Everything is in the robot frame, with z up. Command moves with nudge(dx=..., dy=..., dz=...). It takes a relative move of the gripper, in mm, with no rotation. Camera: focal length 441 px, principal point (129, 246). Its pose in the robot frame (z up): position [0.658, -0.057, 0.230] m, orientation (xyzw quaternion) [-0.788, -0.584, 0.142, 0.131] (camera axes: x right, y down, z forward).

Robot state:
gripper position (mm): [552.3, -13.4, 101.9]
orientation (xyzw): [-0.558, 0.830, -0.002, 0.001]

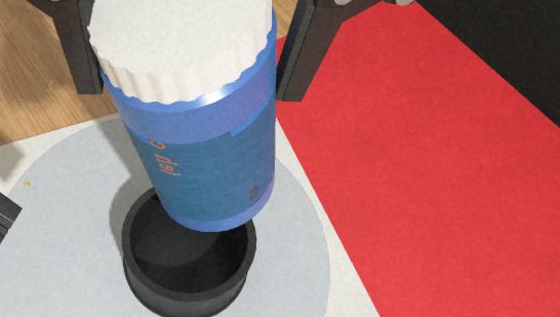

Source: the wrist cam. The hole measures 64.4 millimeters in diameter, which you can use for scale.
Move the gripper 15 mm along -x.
nudge(dx=-15.0, dy=0.0, dz=0.0)
